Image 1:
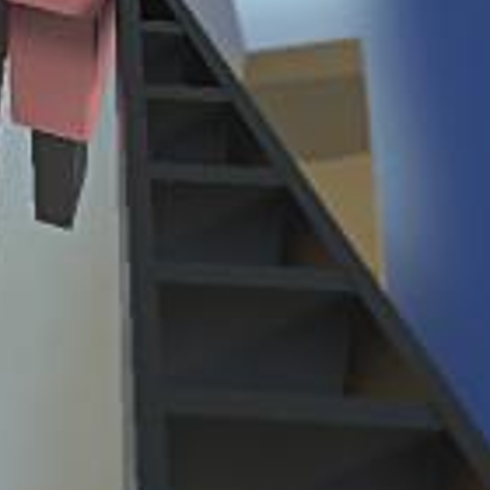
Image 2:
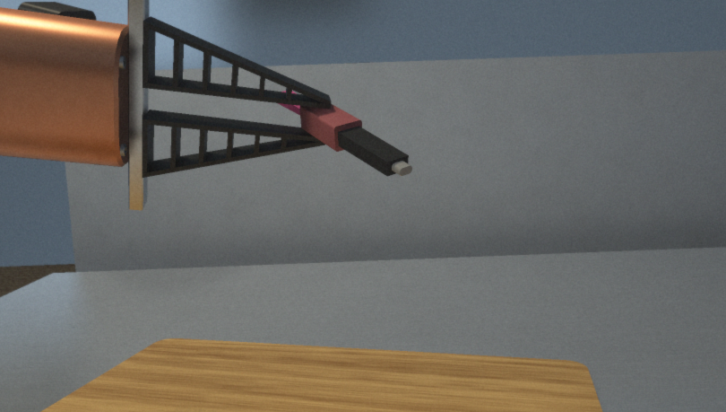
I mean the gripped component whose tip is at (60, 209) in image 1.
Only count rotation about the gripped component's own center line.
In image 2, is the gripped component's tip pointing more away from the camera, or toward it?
Toward

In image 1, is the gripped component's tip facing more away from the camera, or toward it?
Away
